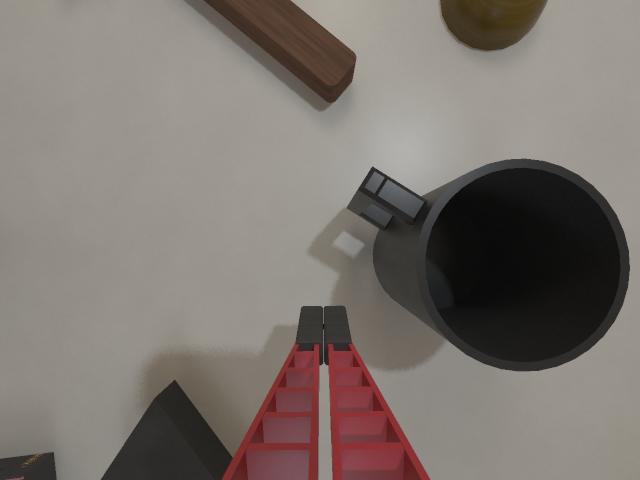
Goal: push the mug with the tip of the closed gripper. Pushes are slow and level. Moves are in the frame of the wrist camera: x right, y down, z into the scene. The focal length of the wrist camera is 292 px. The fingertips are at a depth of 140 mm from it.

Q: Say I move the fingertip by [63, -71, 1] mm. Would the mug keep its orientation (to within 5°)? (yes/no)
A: no

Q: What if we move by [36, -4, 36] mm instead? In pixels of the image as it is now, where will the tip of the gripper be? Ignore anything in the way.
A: [382, 293]

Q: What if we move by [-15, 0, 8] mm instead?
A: [294, 311]

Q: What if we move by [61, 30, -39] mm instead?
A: [503, 432]

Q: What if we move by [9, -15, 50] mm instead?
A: [335, 271]
